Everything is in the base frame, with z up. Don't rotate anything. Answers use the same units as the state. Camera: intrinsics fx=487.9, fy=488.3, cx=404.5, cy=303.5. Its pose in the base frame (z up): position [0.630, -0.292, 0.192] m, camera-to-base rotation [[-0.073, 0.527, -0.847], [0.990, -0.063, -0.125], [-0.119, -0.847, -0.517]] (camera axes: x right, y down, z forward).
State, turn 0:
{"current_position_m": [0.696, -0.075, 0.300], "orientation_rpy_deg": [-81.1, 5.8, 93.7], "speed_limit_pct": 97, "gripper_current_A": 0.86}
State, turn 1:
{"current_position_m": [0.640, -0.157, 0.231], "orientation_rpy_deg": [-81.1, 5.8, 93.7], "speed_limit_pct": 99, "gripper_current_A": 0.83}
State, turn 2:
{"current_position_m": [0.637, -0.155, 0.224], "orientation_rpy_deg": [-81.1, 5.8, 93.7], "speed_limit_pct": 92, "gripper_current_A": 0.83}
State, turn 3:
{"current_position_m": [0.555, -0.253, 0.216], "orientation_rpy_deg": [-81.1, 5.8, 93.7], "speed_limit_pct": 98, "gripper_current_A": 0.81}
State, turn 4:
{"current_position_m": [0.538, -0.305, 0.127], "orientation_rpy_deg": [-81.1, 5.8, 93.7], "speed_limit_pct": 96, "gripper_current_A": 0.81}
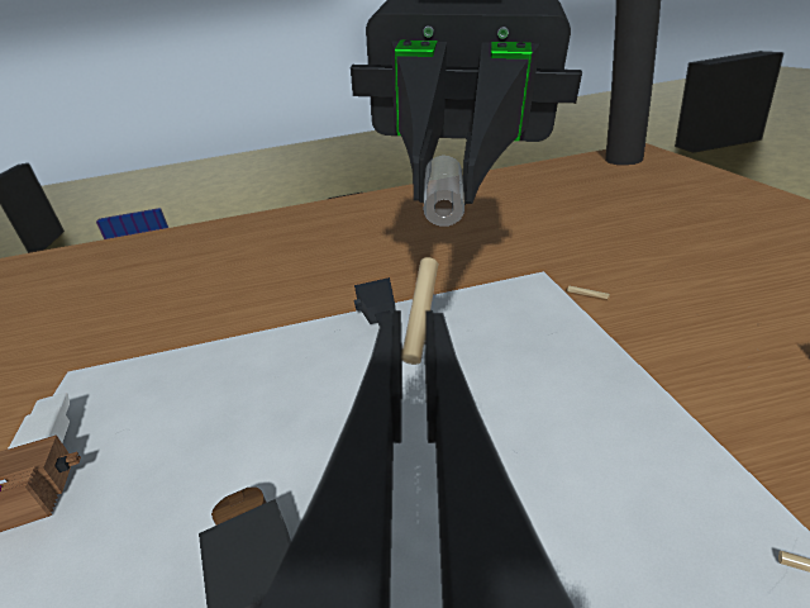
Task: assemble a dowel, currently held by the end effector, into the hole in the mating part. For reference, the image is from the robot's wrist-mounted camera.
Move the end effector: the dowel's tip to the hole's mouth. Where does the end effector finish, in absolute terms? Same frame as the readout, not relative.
[0.510, -0.301, 0.131]

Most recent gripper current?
0.81 A

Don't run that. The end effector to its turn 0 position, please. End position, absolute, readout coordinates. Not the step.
[0.696, -0.075, 0.300]
